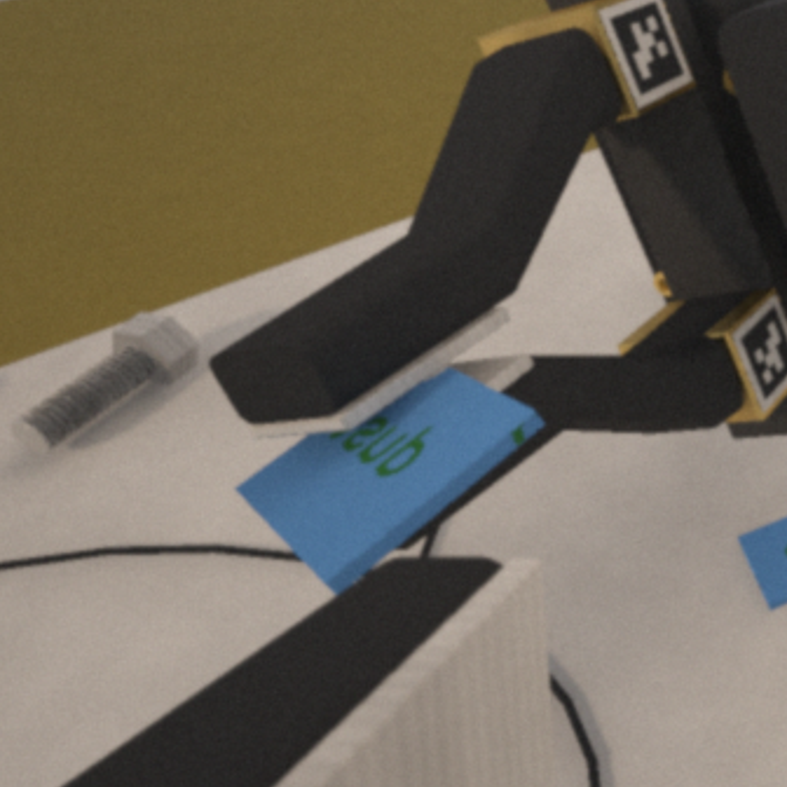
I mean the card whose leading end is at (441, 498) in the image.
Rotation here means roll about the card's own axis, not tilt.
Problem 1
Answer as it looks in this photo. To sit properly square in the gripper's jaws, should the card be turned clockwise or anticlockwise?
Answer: Clockwise
